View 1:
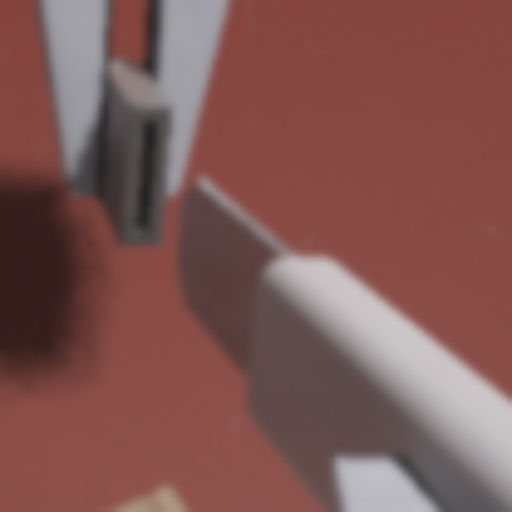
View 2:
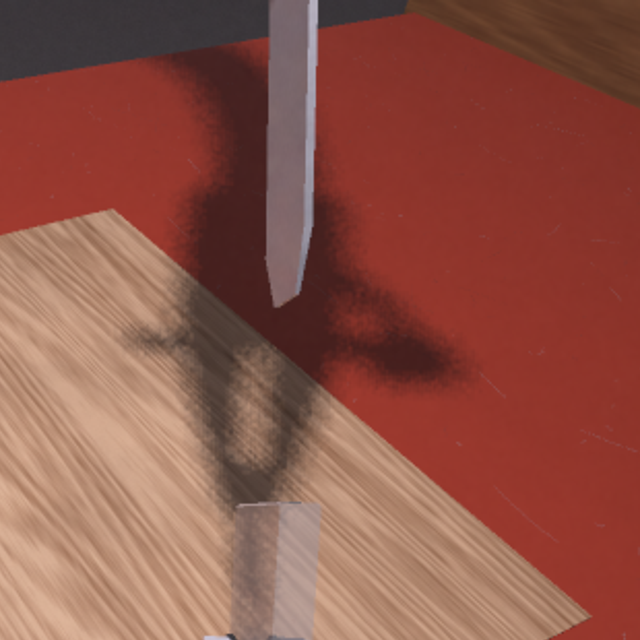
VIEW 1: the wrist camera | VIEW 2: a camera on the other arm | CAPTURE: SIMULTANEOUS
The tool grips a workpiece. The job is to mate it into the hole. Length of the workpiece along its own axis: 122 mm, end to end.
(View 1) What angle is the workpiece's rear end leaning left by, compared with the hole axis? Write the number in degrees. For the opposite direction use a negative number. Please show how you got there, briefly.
Tip at (181, 229)
50 mm back along its center line: (291, 341)
If it were straight, that would be at (262, 356)
The difference has a component of 28.4 px right
At about 10.56 px/mm, that's 28.4 / 10.56 = 2.7 mm
Its rear end leans asin(2.7 / 50) = 3° that way, so its tip points left
Answer: -3
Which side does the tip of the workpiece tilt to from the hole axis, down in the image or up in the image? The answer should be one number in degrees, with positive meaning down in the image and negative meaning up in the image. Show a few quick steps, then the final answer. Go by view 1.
Tip at (181, 229)
50 mm back along its center line: (291, 341)
If it were straight, that would be at (262, 356)
The difference has a component of 14.5 px up in the image
At about 10.13 px/mm, that's 14.5 / 10.13 = 1.4 mm
Its rear end leans asin(1.4 / 50) = 2° that way, so its tip points down in the image
Answer: 2
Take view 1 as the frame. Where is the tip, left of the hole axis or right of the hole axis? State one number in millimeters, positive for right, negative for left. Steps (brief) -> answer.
Tip at (181, 229), hole at (146, 177)
Gap along the axis ≈ 29.7 mm
Pushed straight in, it lands at (147, 177)
Its miss has a component of 1.1 px right
Scale that way ≈ 7.33 px/mm
Offset = 1.1 / 7.33 = 0.2 mm
Answer: 0.2
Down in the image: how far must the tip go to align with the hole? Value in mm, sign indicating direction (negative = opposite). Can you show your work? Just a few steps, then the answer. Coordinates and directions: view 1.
Tip at (181, 229), hole at (146, 177)
Gap along the axis ≈ 29.7 mm
Pushed straight in, it lands at (147, 177)
Its miss has a component of 0.3 px down in the image
Scale that way ≈ 7.25 px/mm
Offset = 0.3 / 7.25 = 0.0 mm
Answer: 0.0
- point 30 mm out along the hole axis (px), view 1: (180, 230)
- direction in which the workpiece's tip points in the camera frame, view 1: [-0.07, -0.31, 0.95]
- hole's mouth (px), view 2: (275, 503)
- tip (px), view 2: (286, 301)
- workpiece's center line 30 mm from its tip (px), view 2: (290, 79)
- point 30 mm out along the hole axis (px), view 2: (287, 299)
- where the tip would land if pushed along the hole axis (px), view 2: (274, 503)
